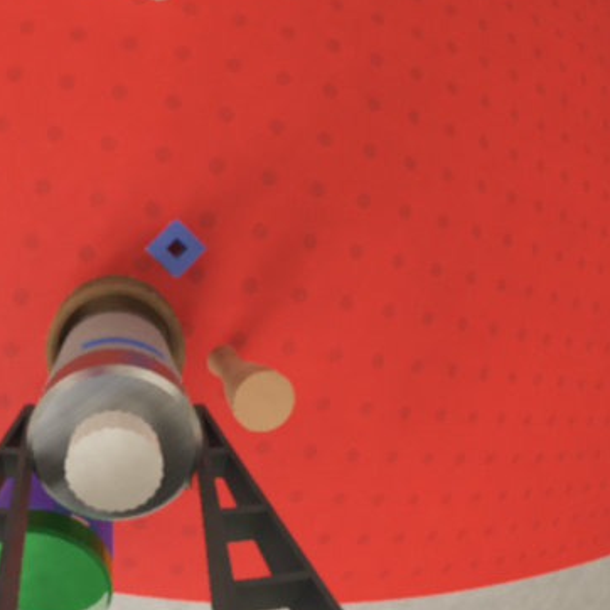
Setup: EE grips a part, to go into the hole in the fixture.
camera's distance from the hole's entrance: 23.0 cm
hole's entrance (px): [115, 353]
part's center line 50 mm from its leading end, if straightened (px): [115, 387]
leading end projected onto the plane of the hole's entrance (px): [115, 357]
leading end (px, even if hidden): [115, 357]

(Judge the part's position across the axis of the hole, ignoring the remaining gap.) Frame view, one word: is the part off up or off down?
down

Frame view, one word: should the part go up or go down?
up
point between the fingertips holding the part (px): [114, 415]
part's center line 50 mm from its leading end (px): [114, 393]

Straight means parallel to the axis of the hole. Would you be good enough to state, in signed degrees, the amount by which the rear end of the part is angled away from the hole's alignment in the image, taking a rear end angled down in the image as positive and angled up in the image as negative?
+3°
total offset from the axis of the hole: 1.5 mm
